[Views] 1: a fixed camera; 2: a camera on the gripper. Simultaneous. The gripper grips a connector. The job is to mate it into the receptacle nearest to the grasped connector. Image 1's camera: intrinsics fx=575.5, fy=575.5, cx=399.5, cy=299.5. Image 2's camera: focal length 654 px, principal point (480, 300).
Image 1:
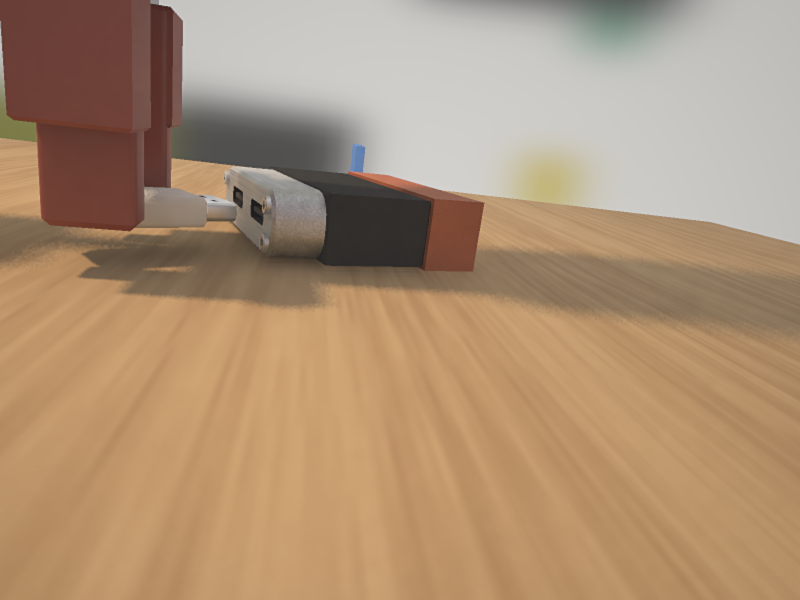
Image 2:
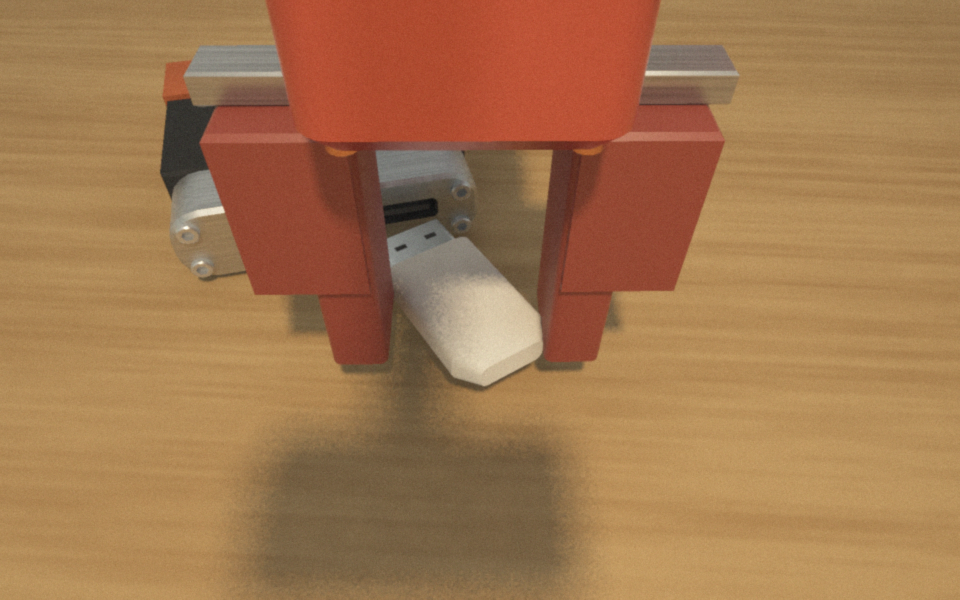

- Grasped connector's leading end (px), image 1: (222, 207)
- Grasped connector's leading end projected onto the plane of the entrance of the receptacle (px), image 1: (256, 209)
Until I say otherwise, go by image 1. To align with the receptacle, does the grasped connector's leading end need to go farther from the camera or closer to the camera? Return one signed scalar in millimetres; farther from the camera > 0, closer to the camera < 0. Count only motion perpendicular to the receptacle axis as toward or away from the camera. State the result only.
-0.8
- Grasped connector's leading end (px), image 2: (406, 238)
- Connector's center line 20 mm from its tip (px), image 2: (445, 284)
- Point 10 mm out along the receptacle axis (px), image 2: (409, 235)
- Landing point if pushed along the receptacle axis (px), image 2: (399, 211)
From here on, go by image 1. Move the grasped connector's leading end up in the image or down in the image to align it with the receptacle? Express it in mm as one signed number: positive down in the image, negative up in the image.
0.6
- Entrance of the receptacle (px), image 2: (402, 212)
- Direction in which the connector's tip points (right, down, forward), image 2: [-0.54, -0.62, 0.57]
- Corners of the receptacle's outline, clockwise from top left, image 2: (364, 208), (437, 197), (438, 215), (367, 227)
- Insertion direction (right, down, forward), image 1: [0.89, -0.01, 0.45]
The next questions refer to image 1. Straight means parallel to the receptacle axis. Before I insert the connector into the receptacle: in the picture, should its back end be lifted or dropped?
Lifted
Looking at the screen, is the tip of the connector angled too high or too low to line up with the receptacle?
Too high
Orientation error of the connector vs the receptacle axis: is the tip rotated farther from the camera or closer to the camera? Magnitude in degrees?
17.9 deg farther
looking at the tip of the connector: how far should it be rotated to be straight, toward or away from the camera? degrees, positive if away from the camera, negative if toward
-17.9°
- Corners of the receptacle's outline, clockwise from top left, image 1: (251, 197), (264, 206), (262, 226), (250, 215)
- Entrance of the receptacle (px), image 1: (256, 211)
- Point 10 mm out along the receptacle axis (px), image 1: (227, 209)
